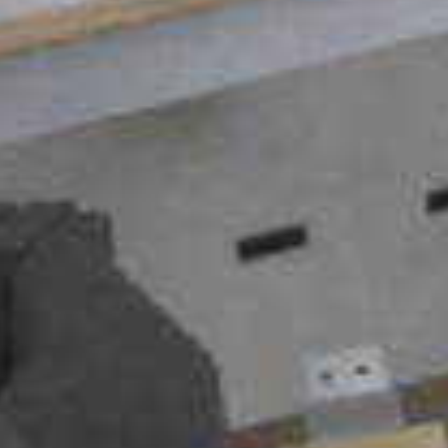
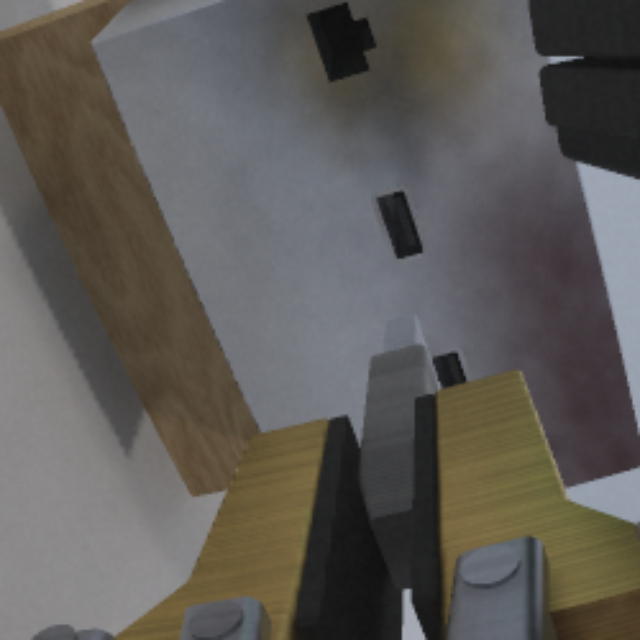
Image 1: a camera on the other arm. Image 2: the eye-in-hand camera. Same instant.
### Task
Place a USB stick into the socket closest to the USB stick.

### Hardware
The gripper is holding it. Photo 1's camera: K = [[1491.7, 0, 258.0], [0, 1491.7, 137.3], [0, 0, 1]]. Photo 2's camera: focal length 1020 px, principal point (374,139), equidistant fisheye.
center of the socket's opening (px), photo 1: (272,242)
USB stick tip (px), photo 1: (342,360)
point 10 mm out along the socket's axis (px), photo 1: (284,275)
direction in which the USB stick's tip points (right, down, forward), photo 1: [-0.07, -0.51, 0.86]
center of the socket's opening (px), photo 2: (400,225)
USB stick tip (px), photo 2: (412,353)
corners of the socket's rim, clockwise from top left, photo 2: (375,197), (403,189), (424,252), (397,259)
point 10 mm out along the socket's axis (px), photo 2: (401,252)
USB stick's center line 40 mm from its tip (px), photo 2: (408,516)
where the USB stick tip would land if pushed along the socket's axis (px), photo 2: (405,243)
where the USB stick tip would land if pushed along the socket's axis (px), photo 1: (292,238)

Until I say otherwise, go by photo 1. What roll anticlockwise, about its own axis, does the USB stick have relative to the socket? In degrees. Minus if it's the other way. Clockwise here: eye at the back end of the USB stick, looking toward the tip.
0

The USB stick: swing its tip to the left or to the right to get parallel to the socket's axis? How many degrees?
left, 8°

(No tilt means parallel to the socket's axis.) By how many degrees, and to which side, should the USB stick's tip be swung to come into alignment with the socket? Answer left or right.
8 degrees, left

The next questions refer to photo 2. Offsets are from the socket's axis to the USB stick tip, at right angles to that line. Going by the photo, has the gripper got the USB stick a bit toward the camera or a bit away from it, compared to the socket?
A bit away from the camera, 3 mm.
